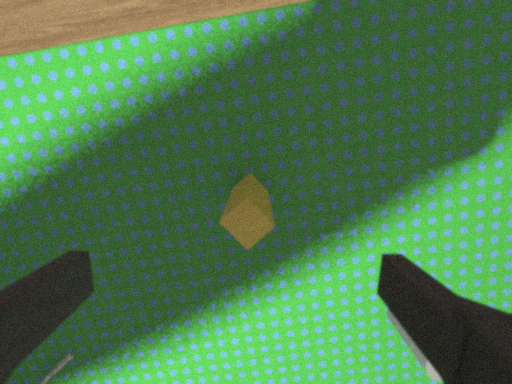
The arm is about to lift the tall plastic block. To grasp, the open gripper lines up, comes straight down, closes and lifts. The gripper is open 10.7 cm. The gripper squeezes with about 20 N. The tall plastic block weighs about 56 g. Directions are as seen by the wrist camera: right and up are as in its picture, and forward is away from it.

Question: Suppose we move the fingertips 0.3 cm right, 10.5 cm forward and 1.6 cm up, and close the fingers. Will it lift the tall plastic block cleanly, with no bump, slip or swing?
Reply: Yes.

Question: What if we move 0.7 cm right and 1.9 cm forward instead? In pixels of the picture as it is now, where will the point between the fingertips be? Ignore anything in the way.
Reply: [254, 259]

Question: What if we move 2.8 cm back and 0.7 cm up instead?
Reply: [227, 280]

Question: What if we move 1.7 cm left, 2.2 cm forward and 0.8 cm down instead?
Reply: [201, 276]

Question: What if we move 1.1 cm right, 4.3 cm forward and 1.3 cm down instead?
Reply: [263, 272]
